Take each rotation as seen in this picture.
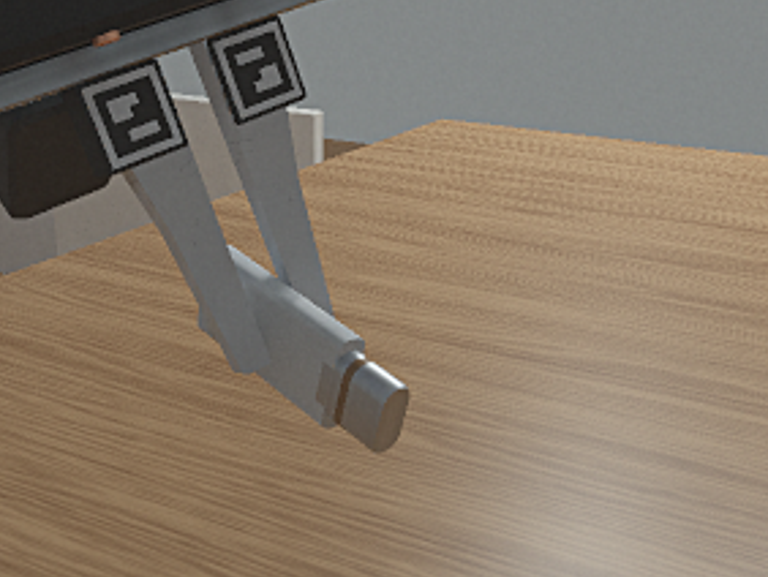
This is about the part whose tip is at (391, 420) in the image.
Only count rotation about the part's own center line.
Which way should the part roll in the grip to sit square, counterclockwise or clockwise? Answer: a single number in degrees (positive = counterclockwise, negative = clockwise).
17
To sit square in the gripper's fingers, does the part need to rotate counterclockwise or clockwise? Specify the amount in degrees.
17 degrees counterclockwise
